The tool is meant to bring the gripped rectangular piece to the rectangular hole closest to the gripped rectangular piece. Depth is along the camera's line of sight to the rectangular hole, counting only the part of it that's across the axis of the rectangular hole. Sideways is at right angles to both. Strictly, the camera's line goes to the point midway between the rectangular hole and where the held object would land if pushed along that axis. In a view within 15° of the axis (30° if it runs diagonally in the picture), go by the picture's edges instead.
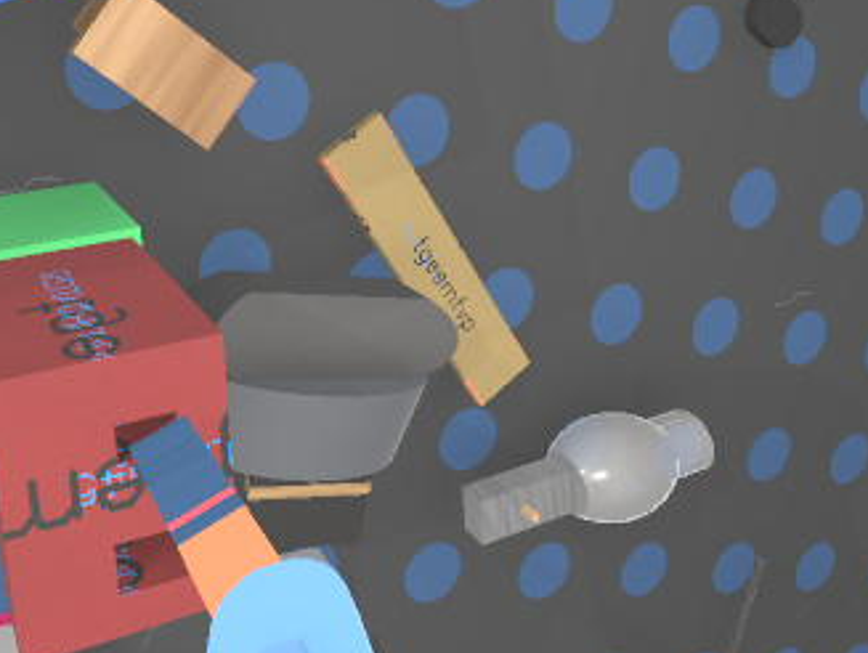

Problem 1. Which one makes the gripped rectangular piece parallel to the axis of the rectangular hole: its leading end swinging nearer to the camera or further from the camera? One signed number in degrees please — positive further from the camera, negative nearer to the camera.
0
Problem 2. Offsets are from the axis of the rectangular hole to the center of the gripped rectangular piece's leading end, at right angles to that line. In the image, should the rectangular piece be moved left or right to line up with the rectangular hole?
Left
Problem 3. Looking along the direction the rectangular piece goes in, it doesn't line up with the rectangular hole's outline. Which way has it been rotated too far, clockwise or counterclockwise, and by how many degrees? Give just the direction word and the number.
counterclockwise 19
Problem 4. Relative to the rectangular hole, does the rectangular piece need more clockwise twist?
Yes.
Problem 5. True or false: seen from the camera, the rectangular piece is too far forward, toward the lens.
True
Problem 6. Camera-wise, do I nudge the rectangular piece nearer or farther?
farther
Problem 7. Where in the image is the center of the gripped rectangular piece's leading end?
(165, 447)
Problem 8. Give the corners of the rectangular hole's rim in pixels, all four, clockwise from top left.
(114, 427), (176, 412), (179, 450), (118, 465)
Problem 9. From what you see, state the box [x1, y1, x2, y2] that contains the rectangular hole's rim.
[114, 412, 179, 465]
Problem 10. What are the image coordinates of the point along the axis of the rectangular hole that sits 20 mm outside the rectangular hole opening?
(200, 531)
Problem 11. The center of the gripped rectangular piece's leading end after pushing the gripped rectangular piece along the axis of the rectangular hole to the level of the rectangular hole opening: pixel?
(152, 426)
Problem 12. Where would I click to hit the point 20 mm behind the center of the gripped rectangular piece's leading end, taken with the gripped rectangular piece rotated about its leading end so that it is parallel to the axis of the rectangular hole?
(224, 547)
